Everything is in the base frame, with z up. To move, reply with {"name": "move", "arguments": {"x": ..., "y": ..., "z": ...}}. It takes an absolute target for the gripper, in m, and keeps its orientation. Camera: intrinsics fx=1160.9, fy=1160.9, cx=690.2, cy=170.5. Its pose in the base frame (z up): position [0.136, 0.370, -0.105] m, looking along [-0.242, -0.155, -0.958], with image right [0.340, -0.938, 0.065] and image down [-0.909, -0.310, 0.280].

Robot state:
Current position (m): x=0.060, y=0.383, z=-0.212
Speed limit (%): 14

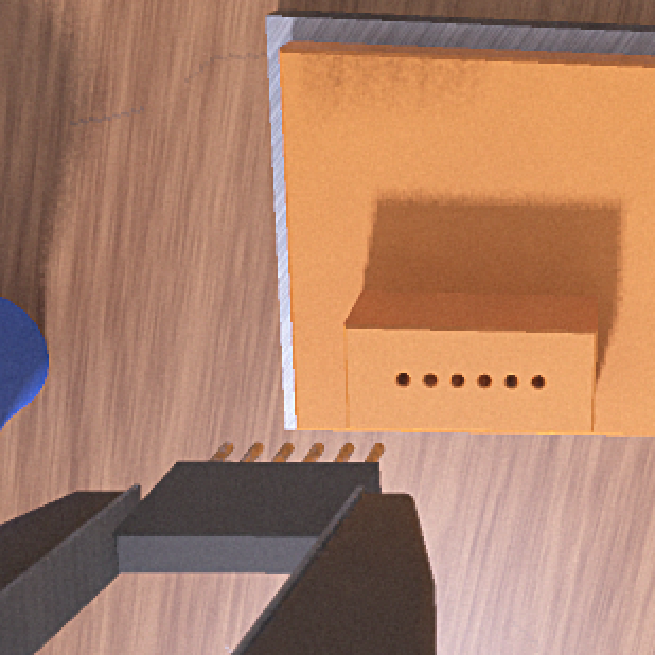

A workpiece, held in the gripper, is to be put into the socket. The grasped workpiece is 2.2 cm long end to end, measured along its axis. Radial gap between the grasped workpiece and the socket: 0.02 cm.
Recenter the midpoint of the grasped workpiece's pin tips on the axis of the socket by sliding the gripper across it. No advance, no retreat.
{"name": "move", "arguments": {"x": 0.065, "y": 0.367, "z": -0.212}}

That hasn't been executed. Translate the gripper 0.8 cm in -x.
{"name": "move", "arguments": {"x": 0.052, "y": 0.383, "z": -0.212}}
